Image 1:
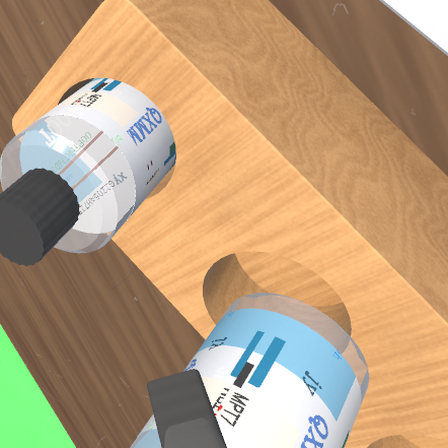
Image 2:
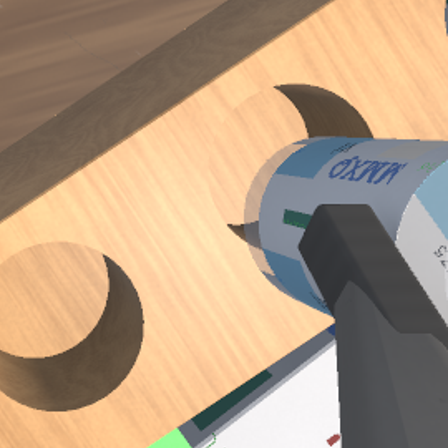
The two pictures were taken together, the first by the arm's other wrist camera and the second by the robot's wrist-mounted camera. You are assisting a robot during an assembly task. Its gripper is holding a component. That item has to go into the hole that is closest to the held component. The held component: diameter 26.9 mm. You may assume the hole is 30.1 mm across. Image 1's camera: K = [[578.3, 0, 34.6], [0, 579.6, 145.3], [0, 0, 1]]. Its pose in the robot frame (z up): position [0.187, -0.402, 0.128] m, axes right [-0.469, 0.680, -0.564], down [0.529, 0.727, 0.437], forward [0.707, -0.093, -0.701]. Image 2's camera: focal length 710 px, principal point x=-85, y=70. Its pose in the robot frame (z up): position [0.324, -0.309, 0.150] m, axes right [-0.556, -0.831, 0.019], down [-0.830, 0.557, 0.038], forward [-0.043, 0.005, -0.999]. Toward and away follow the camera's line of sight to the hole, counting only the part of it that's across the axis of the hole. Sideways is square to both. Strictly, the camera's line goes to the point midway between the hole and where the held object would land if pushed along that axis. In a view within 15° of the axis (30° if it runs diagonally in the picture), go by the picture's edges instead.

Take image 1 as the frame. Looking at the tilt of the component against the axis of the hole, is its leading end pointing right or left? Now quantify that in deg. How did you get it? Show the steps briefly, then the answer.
Leading end at x=294, y=344
20 mm back along its center line: x=252, y=420
If it were straight, that would be at x=265, y=424
The difference has a component of 13.3 px left
At about 6.67 px/mm, that's 13.3 / 6.67 = 2.0 mm
Its rear end leans asin(2.0 / 20) = 6° that way, so its leading end points right
Answer: Right, 6°

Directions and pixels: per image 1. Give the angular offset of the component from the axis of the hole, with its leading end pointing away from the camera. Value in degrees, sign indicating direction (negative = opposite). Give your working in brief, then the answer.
If it were straight, the component would be seen about 46° from end-on
It's seen about 48° from end-on
Its rear end leans 48 - 46 = 2° away from the camera, so its leading end points toward the camera
Answer: -2

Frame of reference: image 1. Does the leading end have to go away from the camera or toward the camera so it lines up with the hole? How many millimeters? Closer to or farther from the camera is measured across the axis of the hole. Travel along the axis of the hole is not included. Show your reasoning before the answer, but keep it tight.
Image 1: leading end at x=294, y=344, hole at x=271, y=311
Image 2: leading end at x=319, y=219, hole at x=293, y=170
Let g be the gap along the axis, d the offset away from image 1's camera, and s the offset to the right in image 1
s ≈ 6.1 mm
In image 1 it looks 3.9 mm out along the axis: 0.69 g + 0.72 d - 0.02 s = 3.9
In image 2 it looks 5.8 mm out along the axis: 0.51 g - 0.86 d - 0.09 s = 5.8
Solving: g = 8.4 mm, d = -2.4 mm
Answer: Away, 2.4 mm

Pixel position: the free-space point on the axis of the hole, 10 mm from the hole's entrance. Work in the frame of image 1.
x=257, y=343

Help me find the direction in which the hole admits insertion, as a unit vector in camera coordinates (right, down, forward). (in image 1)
[0.56, -0.44, 0.70]

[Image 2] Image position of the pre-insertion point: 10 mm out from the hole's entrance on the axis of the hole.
x=328, y=181

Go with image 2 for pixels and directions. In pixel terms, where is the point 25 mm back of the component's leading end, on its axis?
x=435, y=246

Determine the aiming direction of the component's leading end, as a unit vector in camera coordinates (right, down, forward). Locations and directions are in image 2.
[-0.02, 0.07, 1.00]

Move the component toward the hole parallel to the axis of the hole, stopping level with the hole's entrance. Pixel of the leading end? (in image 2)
x=291, y=207

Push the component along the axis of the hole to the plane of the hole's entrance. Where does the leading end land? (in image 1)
x=305, y=316
